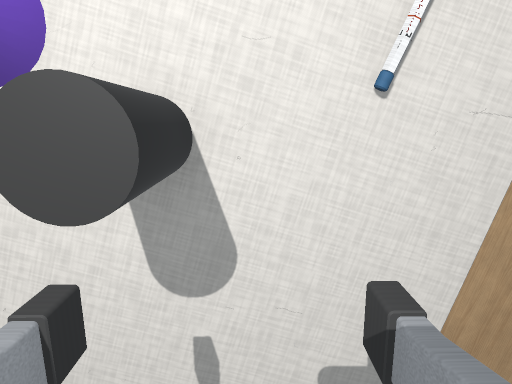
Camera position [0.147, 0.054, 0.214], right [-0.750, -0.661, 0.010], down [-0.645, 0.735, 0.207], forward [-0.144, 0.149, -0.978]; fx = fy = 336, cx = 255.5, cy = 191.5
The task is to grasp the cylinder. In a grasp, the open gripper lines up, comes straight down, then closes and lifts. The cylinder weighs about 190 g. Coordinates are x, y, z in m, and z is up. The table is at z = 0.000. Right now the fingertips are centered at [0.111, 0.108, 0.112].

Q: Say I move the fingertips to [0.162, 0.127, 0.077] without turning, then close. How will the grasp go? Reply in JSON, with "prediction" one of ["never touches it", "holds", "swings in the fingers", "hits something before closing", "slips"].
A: {"prediction": "slips"}

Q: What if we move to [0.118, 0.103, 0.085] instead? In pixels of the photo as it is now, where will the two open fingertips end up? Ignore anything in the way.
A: [110, 260] and [339, 258]

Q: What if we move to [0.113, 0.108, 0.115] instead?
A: [76, 319] and [363, 315]

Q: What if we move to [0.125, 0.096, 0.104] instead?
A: [83, 257] and [353, 254]
